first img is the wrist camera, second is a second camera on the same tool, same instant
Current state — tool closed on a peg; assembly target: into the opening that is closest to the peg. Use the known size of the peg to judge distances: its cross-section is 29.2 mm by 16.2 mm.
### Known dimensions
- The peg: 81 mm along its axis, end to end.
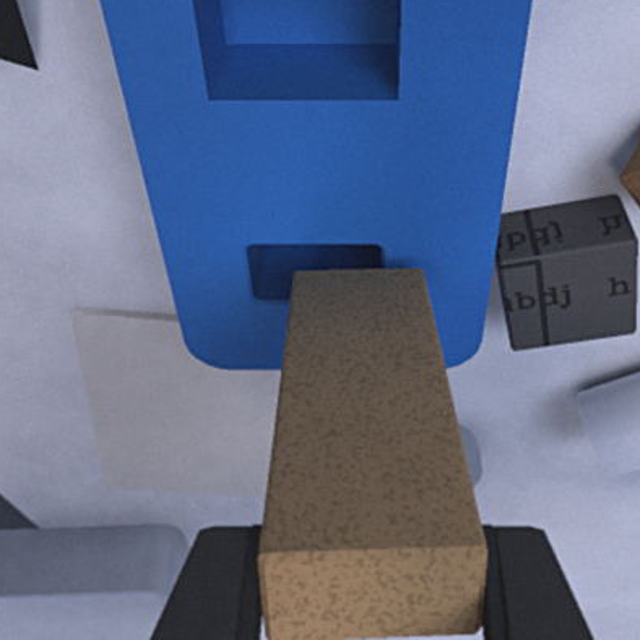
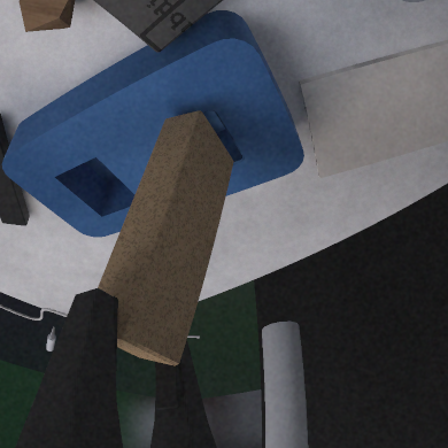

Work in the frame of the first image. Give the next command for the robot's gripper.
Tilt the peg's back end 16 degrees away from the viewer, pivoting on its tip. Shift the peg 10 mm to the left. Then slide it straight in.
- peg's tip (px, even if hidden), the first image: [359, 299]
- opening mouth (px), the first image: [315, 275]
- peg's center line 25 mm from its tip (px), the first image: [361, 360]
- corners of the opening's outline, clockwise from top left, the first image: [244, 246], [381, 246], [381, 302], [253, 302]
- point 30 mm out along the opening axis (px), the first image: [307, 375]
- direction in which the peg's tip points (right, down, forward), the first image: [-0.04, -0.42, 0.91]
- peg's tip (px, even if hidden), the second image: [201, 139]
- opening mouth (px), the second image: [210, 144]
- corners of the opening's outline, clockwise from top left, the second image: [172, 128], [212, 110], [244, 159], [207, 173]
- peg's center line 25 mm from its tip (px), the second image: [184, 192]
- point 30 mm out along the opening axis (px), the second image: [214, 201]
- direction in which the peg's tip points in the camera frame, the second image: [0.32, -0.80, 0.51]
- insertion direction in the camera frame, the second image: [0.08, -0.76, 0.65]
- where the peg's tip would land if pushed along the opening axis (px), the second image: [200, 127]
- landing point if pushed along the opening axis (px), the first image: [359, 277]

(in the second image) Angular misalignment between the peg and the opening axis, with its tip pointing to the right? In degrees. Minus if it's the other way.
+16
